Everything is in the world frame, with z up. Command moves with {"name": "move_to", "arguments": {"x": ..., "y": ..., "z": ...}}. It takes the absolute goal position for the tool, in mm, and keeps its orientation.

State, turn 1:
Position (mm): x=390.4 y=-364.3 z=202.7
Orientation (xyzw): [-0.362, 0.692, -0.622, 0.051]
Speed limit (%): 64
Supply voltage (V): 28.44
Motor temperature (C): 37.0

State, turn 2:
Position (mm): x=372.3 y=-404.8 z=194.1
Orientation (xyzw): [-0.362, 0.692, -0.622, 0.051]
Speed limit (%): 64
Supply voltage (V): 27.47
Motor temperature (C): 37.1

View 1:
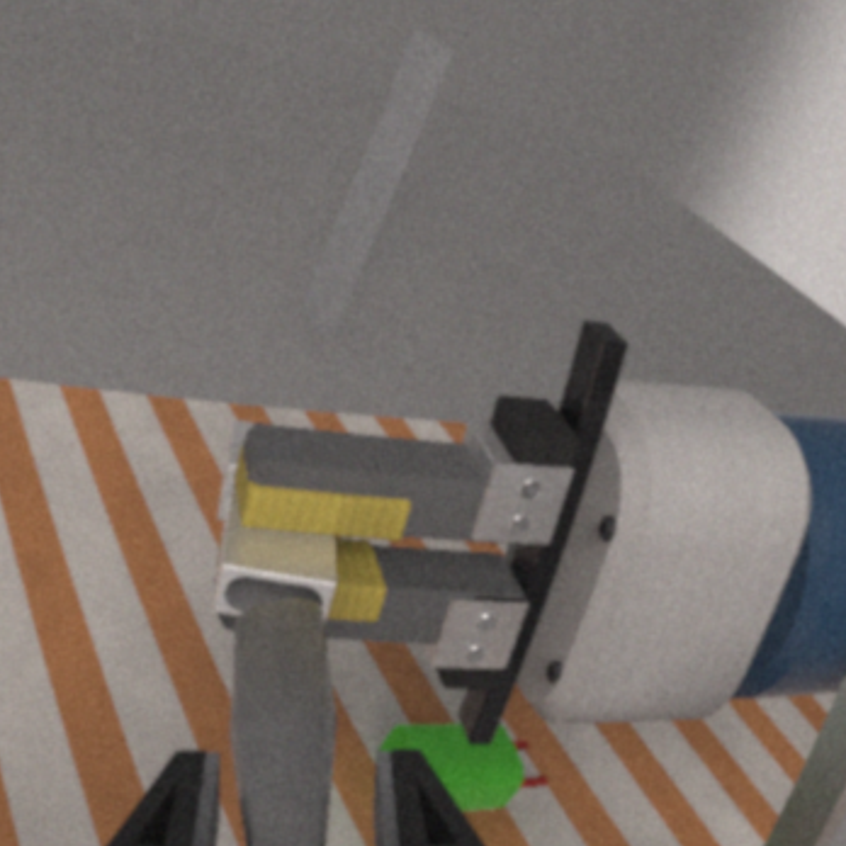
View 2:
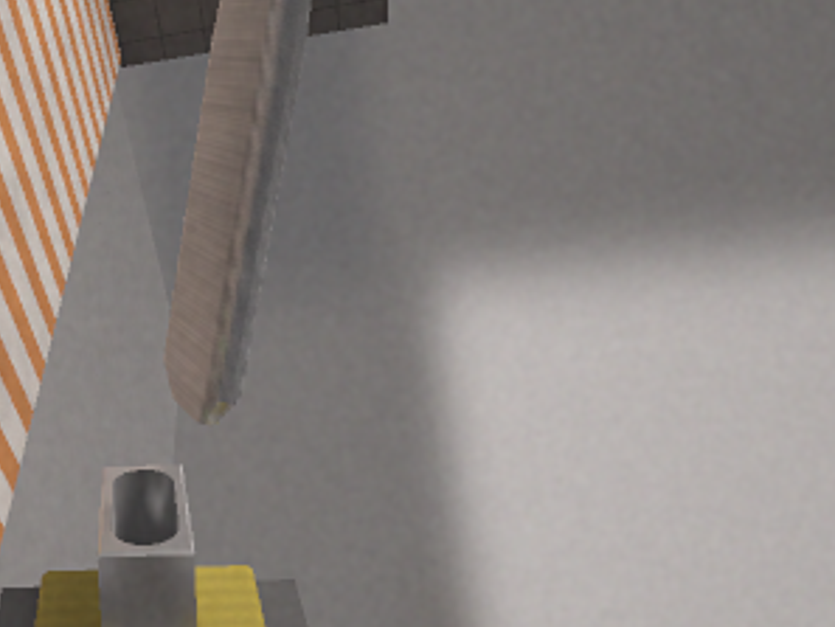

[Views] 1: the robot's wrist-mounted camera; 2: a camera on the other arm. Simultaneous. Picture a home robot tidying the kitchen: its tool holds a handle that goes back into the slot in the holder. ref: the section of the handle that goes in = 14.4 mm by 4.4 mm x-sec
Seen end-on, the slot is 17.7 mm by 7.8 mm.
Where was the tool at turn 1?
x=390.4 y=-364.3 z=202.7
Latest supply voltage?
27.47 V
